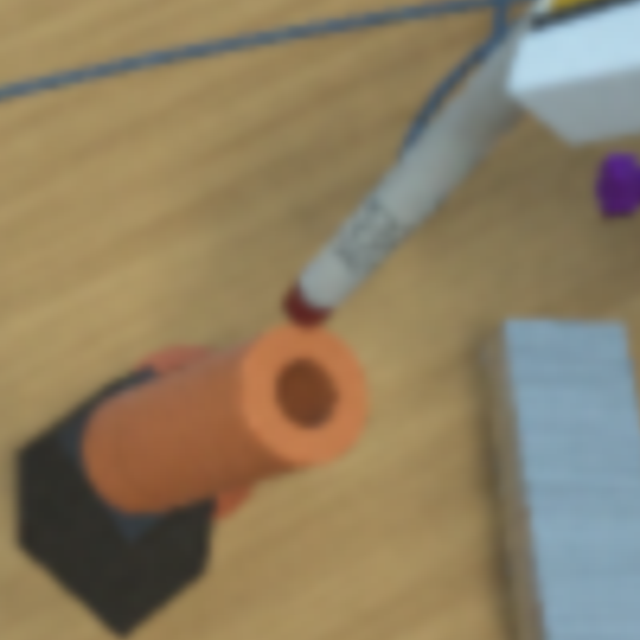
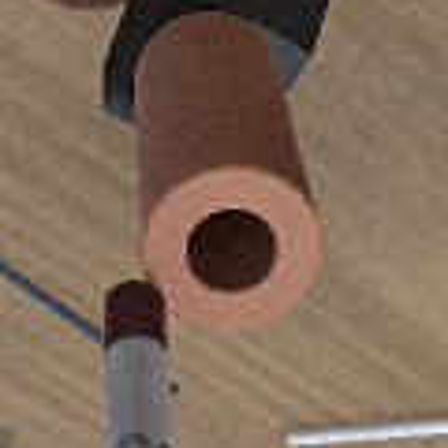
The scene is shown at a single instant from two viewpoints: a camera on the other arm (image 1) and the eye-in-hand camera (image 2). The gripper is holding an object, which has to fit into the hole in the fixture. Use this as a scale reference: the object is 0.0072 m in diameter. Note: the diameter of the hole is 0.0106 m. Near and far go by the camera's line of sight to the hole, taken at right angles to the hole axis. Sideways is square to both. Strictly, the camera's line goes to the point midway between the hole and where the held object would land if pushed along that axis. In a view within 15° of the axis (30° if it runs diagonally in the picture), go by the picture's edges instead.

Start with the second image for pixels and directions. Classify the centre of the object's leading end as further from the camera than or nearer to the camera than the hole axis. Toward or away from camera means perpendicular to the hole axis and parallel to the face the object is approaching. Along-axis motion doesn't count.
further
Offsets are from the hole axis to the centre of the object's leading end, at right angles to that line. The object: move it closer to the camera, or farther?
Closer
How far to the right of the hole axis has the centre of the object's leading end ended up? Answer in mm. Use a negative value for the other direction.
-11.7
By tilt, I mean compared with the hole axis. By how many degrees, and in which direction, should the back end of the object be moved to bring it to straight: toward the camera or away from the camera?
14°, toward the camera
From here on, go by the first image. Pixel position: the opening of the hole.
[307, 393]
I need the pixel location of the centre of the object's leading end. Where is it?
[304, 307]
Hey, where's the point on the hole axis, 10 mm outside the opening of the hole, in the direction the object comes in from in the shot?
[343, 380]
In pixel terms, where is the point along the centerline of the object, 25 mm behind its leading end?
[358, 249]
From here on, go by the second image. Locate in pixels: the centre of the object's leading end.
[134, 297]
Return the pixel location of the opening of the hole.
[231, 251]
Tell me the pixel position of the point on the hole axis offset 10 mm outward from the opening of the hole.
[237, 291]
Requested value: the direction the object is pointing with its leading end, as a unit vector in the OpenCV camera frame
[-0.01, -0.74, 0.68]
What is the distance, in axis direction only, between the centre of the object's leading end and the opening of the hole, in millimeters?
0.8 mm
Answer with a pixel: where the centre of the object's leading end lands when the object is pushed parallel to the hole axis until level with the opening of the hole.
[134, 294]
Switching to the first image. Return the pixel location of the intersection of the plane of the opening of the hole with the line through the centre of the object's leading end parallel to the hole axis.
[301, 309]
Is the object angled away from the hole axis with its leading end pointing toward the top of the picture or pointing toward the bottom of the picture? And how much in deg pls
down, 10°
